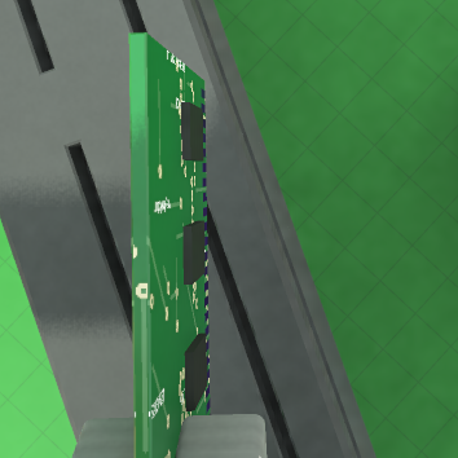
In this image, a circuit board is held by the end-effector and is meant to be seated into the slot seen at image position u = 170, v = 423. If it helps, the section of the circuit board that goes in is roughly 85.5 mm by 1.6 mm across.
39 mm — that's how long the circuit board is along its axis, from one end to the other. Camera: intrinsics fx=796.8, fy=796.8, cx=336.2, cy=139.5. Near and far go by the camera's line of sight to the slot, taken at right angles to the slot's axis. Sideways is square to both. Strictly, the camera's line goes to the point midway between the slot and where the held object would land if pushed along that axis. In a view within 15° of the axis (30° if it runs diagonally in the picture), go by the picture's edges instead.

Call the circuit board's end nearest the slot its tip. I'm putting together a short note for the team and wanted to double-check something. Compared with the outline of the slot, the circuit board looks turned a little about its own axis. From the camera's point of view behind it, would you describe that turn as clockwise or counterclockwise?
Clockwise
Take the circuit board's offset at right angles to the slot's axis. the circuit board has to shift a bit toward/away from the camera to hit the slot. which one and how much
away, 8.3 mm
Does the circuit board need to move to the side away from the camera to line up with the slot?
Yes
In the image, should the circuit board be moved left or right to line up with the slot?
Left
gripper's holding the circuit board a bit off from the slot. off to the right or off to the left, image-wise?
to the right
